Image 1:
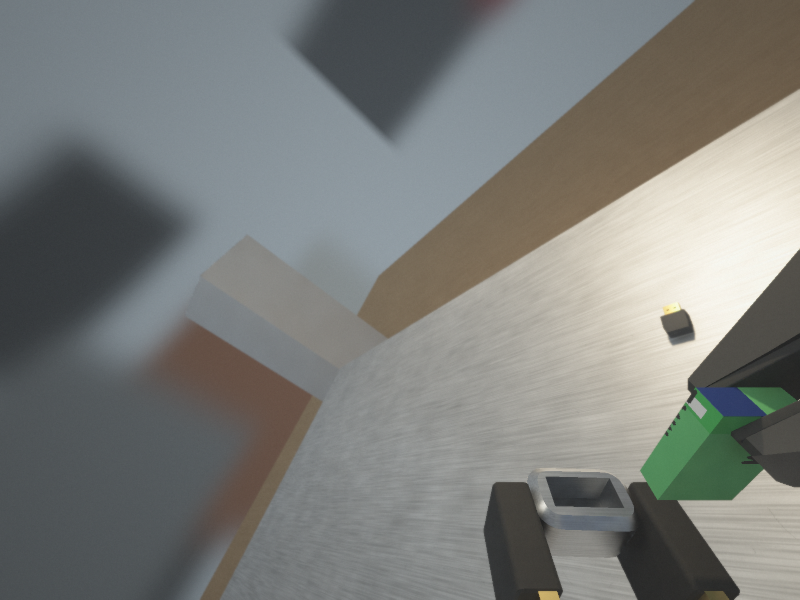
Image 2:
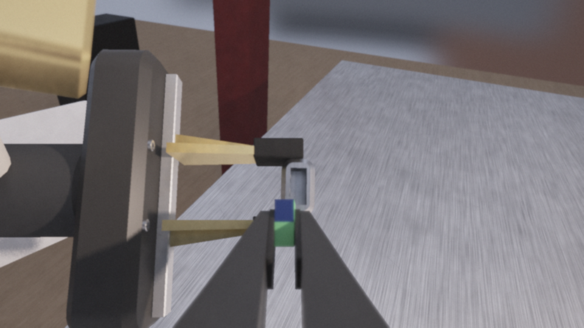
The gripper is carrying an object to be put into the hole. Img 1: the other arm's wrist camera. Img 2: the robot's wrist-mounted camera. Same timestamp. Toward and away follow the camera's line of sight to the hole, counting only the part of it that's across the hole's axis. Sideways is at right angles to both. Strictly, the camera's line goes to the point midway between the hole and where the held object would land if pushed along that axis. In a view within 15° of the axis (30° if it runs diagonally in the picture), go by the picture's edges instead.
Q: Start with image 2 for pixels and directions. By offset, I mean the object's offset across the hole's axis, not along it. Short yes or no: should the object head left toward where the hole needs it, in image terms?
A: No
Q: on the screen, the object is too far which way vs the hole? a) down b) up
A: a
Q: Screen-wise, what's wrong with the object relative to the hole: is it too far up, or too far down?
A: It's too far down on the screen.
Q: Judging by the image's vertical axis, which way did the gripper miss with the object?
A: Down
